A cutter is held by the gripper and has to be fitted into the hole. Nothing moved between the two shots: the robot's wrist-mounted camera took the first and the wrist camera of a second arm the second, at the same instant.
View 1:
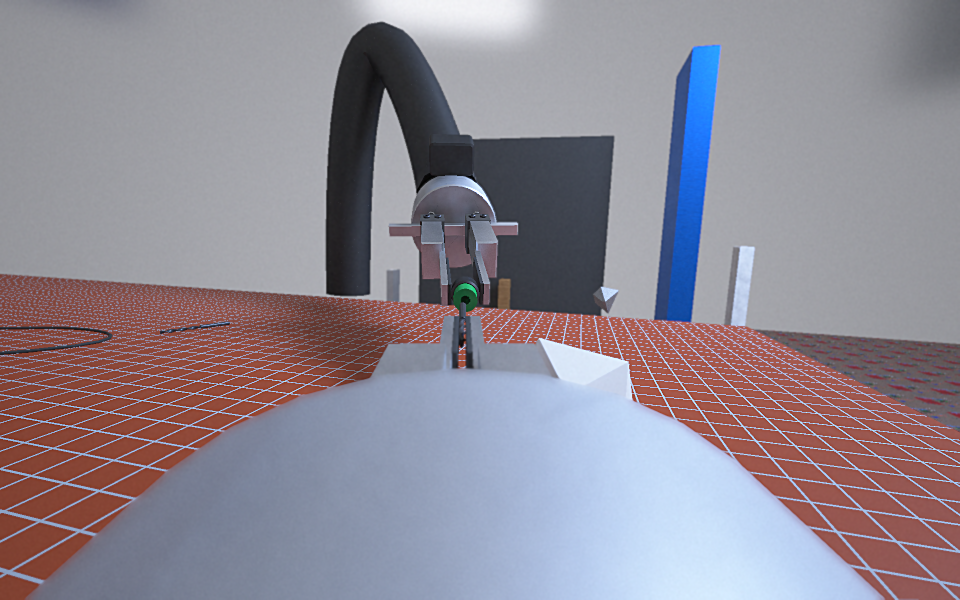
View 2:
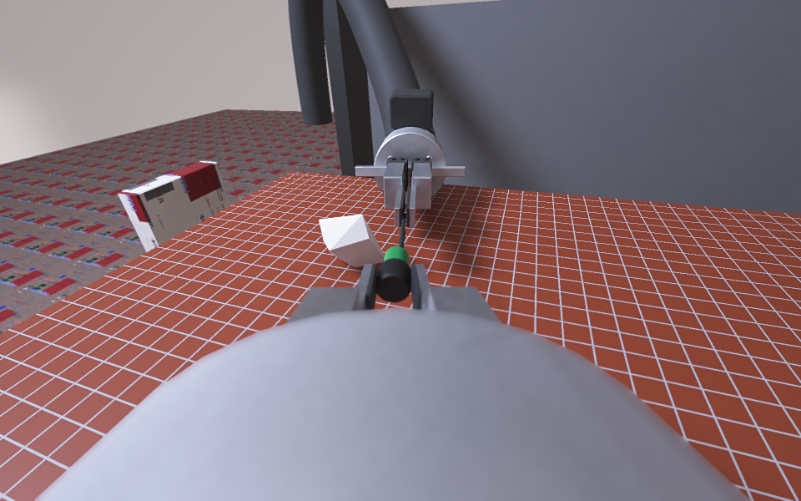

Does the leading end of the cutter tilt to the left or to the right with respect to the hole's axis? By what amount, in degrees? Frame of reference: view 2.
1° left

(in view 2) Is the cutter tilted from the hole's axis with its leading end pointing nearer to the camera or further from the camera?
nearer

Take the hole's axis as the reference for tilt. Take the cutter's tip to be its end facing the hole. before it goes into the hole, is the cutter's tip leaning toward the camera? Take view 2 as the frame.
yes

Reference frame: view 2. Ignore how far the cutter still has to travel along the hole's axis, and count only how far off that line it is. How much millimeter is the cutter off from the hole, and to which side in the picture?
1 mm to the right

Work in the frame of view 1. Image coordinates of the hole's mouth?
[465, 300]

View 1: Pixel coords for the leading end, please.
[462, 305]

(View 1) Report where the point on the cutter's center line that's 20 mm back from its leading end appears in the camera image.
[462, 318]

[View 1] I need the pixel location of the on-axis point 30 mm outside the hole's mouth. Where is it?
[465, 316]

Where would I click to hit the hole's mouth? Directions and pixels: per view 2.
[396, 257]

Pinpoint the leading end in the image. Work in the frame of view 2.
[400, 247]

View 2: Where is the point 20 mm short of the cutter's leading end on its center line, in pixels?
[402, 232]

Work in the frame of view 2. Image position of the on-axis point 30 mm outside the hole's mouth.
[400, 231]

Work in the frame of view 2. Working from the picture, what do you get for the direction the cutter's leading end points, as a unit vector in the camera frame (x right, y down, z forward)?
[-0.06, 0.42, -0.90]

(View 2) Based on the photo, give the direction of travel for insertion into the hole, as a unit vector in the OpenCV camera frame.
[-0.05, 0.45, -0.89]

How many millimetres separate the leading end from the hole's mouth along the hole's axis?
10 mm

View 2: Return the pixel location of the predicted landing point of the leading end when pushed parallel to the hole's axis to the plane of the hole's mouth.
[399, 257]

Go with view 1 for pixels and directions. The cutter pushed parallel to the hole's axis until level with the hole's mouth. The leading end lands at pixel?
[462, 300]

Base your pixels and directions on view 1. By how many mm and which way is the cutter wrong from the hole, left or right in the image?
1 mm left

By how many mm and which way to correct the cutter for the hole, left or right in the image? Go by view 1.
1 mm right

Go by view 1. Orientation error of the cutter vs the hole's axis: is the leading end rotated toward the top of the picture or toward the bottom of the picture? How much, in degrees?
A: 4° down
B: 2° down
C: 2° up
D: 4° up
C

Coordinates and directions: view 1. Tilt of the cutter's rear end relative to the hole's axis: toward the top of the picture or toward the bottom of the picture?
down
